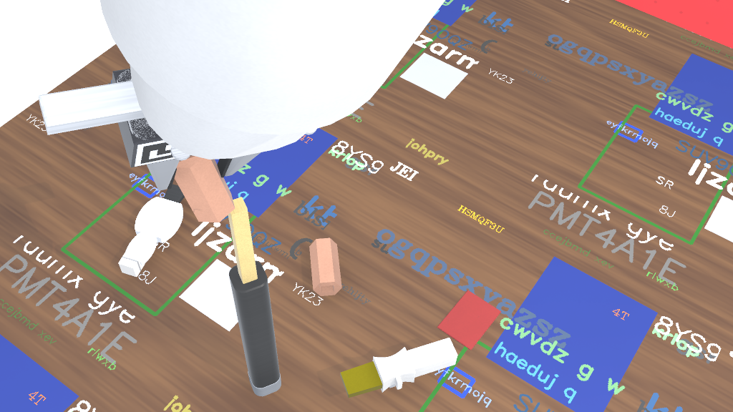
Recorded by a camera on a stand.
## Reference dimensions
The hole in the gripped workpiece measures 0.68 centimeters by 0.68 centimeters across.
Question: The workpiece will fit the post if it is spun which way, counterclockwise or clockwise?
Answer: counterclockwise

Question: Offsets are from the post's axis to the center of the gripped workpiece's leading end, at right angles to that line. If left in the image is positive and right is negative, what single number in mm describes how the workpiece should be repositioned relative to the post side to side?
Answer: -7.6 mm

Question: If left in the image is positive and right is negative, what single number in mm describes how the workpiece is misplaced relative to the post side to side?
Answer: +7.6 mm

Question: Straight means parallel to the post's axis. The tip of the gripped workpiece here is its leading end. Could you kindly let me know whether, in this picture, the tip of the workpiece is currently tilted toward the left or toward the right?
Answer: The tip is tilted toward the right.

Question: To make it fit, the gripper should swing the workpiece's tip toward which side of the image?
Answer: Left

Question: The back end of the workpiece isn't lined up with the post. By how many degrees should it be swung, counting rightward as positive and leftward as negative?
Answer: +11°

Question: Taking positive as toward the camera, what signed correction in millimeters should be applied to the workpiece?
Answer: -2.2 mm

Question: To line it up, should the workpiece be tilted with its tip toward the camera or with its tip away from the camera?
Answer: Tilt it 5° with its tip away from the camera.

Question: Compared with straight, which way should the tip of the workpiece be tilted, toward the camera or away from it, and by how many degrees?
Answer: Away from the camera, 5°
